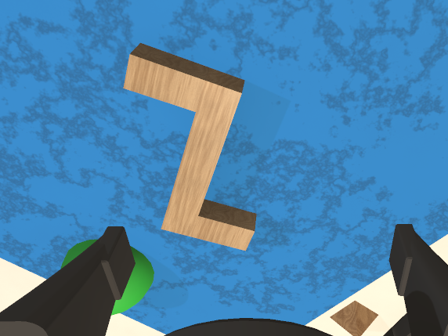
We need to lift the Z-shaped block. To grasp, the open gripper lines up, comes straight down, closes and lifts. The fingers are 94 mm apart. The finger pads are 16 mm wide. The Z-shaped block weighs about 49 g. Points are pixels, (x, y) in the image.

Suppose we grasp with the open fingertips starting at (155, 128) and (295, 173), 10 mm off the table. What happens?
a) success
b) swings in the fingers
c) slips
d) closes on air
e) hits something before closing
a
